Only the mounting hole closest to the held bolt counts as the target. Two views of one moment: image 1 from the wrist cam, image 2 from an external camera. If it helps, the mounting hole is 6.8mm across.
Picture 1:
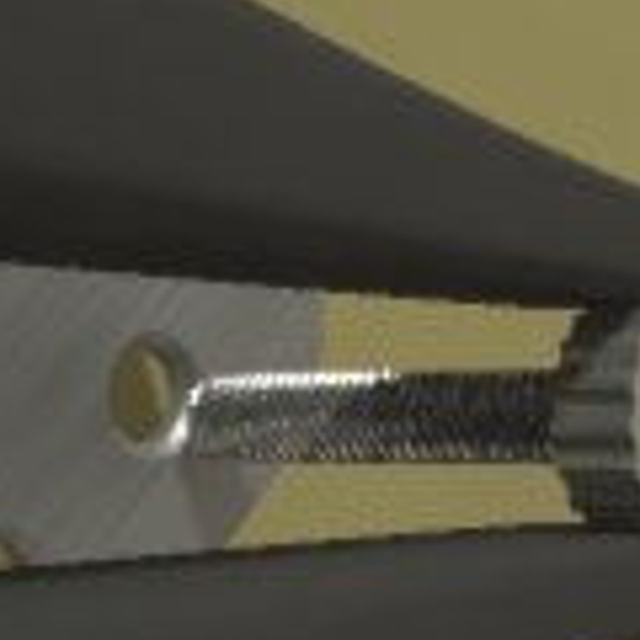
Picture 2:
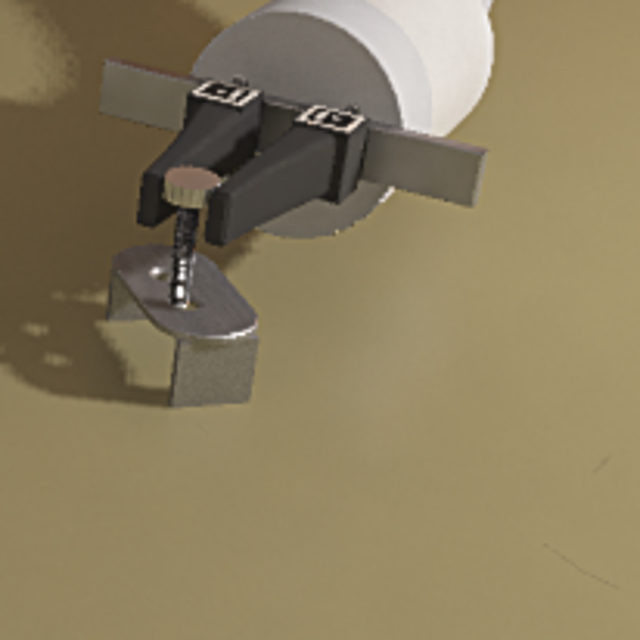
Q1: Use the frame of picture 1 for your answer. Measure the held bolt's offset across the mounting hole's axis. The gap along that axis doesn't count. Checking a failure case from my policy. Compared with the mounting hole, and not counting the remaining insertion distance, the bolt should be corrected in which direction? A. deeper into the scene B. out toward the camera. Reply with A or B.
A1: B

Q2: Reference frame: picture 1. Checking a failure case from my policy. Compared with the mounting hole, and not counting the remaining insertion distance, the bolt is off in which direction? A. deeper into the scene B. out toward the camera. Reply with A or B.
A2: A

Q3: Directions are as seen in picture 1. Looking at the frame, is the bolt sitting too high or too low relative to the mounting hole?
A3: Too low

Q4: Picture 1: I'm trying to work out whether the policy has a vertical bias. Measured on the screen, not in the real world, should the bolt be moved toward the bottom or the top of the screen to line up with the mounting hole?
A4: Top

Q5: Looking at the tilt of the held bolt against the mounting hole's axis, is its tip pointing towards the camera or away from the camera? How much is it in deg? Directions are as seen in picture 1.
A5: Towards, 2.1 degrees
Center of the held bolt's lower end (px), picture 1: (213, 419)
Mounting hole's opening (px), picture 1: (156, 395)
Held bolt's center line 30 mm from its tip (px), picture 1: (604, 416)
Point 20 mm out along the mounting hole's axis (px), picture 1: (400, 394)
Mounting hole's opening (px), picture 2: (188, 302)
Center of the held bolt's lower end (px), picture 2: (177, 301)
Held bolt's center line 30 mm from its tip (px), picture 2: (190, 198)
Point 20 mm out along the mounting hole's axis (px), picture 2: (197, 233)
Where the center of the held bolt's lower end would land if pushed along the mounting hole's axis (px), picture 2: (176, 306)
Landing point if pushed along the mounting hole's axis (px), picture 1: (198, 419)

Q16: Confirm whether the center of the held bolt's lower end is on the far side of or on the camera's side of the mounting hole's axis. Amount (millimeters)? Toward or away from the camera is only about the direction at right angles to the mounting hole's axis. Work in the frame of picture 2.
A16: Camera's side, 3.1 mm
